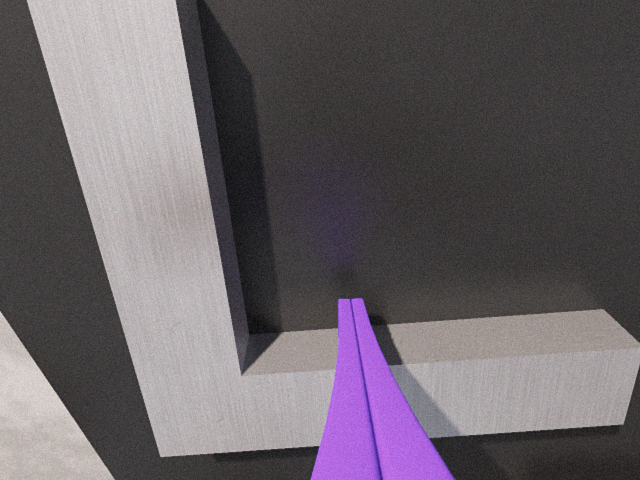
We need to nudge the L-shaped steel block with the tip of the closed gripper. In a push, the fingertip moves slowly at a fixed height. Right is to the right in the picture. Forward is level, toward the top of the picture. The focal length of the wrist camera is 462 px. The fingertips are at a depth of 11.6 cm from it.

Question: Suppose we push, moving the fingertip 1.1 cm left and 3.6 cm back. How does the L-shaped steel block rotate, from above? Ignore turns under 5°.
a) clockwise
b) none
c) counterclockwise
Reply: a

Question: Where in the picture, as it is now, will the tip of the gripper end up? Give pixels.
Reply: (309, 420)

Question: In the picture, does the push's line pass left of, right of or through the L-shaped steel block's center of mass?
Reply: Right of it
